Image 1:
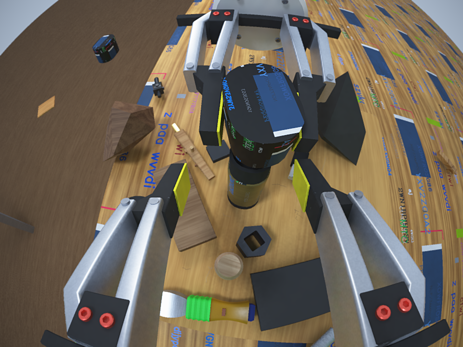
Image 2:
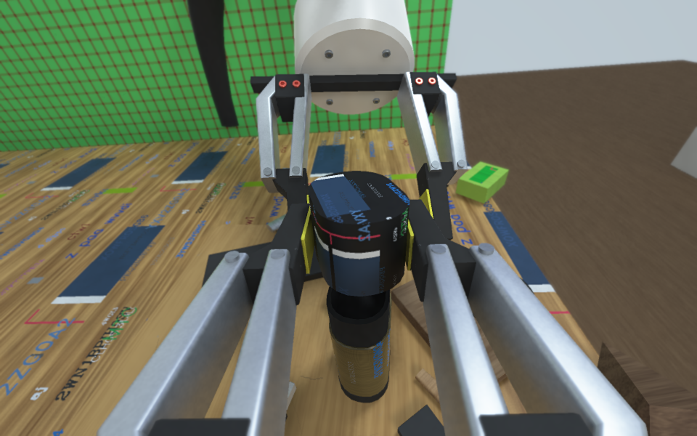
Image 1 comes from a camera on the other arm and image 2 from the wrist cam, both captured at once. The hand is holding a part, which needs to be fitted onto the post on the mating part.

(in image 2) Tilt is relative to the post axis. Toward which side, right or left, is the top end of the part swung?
right
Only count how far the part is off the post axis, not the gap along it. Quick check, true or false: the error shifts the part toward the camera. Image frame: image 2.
False
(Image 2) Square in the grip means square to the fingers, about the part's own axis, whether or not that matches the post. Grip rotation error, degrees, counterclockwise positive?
+17°
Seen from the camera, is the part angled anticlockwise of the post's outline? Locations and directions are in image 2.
Yes
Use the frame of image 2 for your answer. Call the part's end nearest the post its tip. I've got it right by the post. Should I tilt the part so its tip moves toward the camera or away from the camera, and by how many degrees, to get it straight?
Tip away from the camera, 7°
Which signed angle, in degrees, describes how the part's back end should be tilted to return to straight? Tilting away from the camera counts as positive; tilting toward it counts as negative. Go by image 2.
-7°
